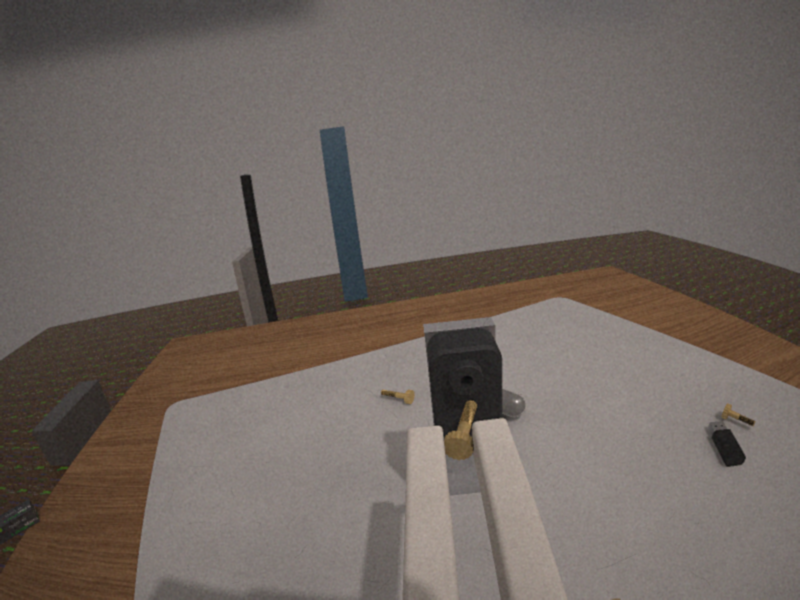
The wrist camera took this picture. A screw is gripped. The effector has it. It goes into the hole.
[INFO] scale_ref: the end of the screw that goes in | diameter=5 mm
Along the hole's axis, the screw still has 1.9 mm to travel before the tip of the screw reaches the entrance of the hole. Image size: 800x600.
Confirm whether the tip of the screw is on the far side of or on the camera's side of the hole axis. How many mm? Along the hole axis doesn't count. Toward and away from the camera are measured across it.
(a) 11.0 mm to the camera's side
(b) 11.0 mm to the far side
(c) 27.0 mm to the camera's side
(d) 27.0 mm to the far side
b

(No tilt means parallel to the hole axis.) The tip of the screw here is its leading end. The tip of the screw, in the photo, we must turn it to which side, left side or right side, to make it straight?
left

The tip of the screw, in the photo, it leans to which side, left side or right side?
right
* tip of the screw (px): (471, 404)
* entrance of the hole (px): (466, 381)
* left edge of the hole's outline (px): (460, 382)
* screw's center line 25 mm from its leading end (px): (459, 444)
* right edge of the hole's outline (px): (473, 379)
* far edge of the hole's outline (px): (468, 386)
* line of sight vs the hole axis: 31 degrees
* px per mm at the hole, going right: 2.4
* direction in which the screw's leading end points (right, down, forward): [0.32, -0.38, 0.87]
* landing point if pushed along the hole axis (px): (470, 402)
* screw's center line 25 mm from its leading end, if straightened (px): (479, 441)
